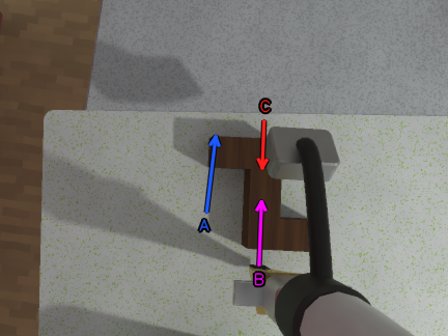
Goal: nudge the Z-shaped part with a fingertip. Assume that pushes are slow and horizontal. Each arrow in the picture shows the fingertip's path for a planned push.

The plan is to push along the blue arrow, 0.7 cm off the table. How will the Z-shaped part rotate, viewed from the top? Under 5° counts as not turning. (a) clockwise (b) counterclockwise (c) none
a
